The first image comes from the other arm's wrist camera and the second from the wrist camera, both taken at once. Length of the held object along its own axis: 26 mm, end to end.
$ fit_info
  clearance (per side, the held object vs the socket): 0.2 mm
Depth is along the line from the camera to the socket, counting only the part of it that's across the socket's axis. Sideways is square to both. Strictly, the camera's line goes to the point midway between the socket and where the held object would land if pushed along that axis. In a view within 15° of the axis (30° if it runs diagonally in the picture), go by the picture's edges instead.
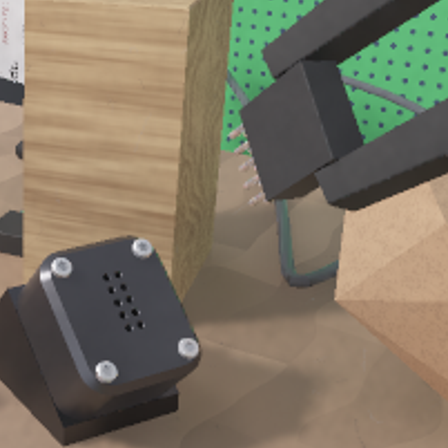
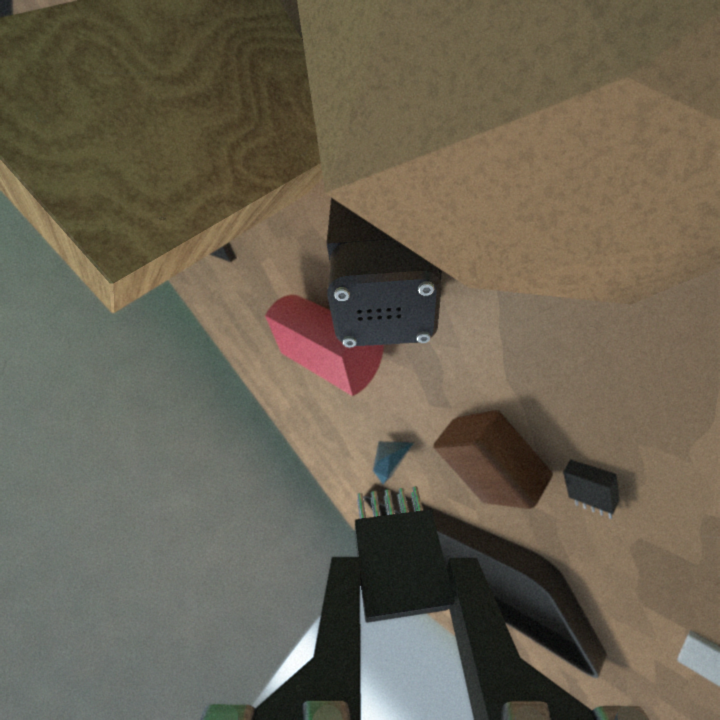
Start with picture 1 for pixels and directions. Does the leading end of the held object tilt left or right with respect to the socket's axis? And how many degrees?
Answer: left, 7°

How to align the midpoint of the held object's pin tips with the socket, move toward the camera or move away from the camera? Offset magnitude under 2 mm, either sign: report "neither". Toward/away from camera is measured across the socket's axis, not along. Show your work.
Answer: Picture 1: leading end at [249, 168], socket at [123, 301]
Picture 2: leading end at [387, 493], socket at [379, 314]
Let g be the gap along the axis, d the offset away from picture 1's camera, and s the offset to the right in picture 1
s ≈ -0.4 mm
In picture 1 it looks 35.4 mm out along the axis: 0.56 g + 0.83 d = 35.4
In picture 2 it looks 45.3 mm out along the axis: 0.69 g - 0.64 d - 0.34 s = 45.3
Solving: g = 64.6 mm, d = -0.9 mm
So: neither

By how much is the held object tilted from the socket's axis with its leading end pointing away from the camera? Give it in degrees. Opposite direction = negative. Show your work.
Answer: If it were straight, the held object would be seen about 44° from end-on
It's seen about 41° from end-on
Its back end leans 44 - 41 = 3° toward the camera, so its leading end points away from the camera
So: 3

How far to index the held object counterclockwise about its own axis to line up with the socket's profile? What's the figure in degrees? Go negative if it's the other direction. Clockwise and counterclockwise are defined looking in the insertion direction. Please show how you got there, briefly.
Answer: Across its leading end, its midline runs from [238, 132] to [260, 205]
Matched to the socket, that would run from [234, 133] to [264, 204]
So it's rolled about 6° clockwise
So: 6

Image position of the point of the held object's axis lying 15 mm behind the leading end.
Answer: [295, 135]

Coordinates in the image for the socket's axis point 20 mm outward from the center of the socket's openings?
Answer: [157, 266]

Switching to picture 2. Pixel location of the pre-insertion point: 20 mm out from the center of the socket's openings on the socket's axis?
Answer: [381, 357]

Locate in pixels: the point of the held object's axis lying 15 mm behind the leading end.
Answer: [398, 556]

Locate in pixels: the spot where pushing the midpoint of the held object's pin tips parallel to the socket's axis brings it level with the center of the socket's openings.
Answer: [379, 316]

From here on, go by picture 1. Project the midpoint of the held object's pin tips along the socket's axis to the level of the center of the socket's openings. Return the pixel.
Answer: [120, 302]

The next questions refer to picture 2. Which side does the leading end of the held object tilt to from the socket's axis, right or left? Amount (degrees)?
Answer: left, 8°

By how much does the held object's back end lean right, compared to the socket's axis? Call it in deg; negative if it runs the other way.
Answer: 8
